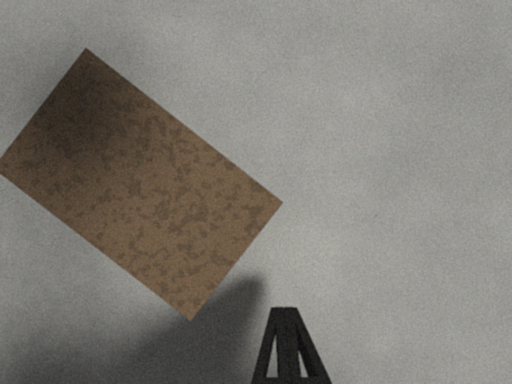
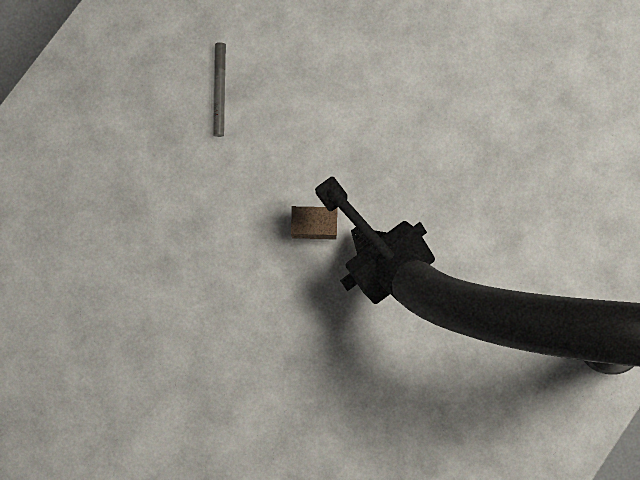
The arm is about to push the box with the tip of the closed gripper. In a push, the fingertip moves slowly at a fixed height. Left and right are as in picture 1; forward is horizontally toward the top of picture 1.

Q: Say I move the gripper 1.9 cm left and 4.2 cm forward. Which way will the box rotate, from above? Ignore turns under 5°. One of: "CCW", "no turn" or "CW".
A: CCW
